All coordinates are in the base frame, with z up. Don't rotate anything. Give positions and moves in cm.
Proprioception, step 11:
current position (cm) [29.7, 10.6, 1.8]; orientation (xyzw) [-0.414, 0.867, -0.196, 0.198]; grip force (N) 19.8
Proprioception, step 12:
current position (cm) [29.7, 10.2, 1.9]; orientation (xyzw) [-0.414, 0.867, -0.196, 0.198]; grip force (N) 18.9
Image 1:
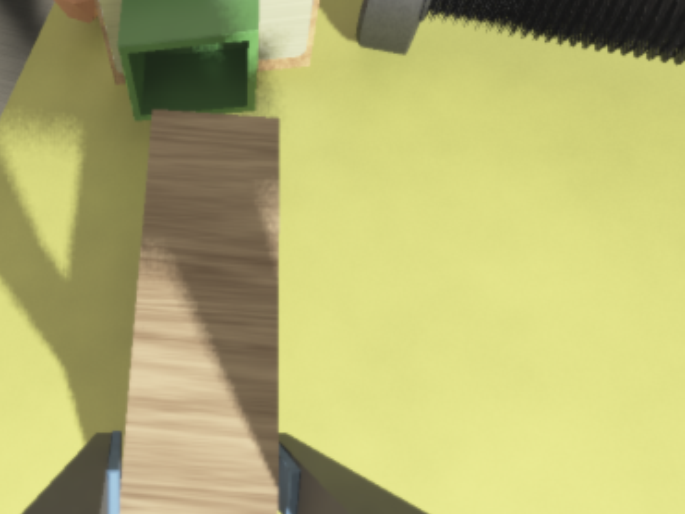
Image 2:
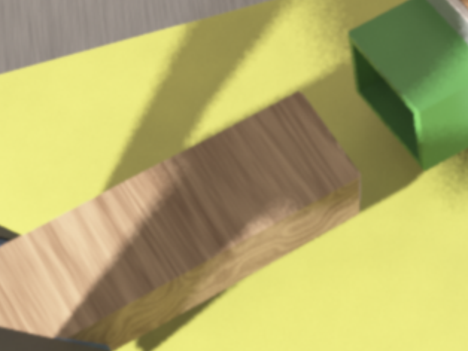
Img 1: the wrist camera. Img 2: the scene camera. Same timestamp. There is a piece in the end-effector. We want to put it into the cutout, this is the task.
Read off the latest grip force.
18.9 N

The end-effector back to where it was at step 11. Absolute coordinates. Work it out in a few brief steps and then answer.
Now at [29.7, 10.2, 1.9]
Move by [0.0, 0.4, -0.1]
x: 29.7 + 0.0 = 29.7
y: 10.2 + 0.4 = 10.6
z: 1.9 - 0.1 = 1.8
Answer: [29.7, 10.6, 1.8]

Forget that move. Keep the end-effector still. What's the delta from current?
[0.0, 0.0, 0.0]
